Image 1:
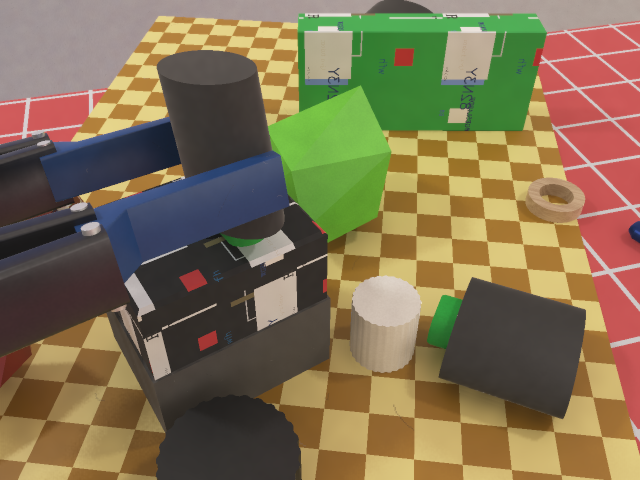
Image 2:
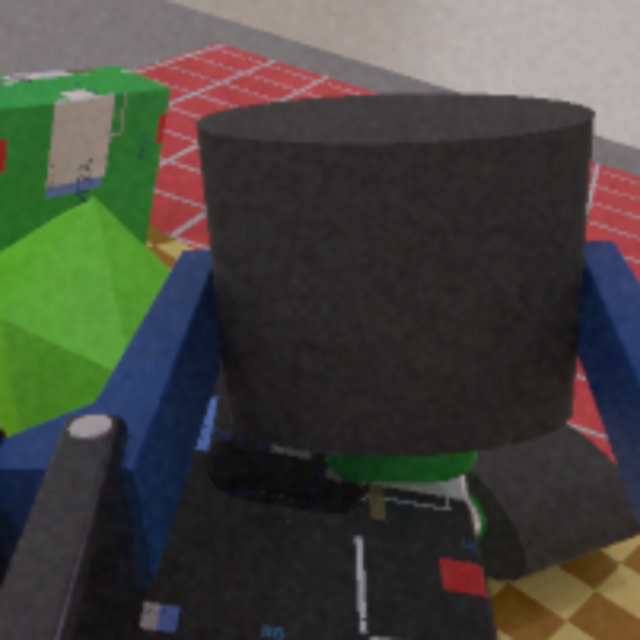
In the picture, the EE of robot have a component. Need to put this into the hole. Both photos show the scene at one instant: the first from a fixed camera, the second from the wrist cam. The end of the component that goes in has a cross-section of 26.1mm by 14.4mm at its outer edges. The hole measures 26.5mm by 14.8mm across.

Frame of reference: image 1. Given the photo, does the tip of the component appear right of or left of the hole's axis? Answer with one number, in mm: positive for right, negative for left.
12.4
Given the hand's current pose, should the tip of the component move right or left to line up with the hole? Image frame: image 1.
left
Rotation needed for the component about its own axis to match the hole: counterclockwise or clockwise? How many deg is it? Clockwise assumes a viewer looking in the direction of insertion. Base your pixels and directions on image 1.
3° counterclockwise
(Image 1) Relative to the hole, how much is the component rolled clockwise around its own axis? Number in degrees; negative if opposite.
3
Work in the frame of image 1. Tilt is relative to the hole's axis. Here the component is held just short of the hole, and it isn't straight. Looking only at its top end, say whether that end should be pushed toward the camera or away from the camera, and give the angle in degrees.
Toward the camera, 15°
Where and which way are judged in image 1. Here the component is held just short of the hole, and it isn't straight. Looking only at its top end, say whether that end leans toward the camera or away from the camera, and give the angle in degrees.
Away from the camera, 15°
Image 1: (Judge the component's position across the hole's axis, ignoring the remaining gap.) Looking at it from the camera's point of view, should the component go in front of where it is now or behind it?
behind
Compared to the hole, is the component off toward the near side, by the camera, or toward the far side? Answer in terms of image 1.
Toward the near side, 15.8 mm.
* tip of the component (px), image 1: x=241, y=231
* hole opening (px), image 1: x=205, y=215
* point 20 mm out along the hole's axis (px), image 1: x=198, y=173
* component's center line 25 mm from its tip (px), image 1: x=227, y=168
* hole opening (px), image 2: x=287, y=475
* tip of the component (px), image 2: x=401, y=459
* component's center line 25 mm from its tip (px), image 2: x=398, y=332
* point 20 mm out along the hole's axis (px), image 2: x=312, y=374
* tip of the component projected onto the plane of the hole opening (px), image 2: x=396, y=475
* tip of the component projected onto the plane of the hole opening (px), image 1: x=242, y=238
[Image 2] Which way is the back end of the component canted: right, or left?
It's canted left.
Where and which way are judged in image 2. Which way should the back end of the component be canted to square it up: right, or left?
It should be canted right.
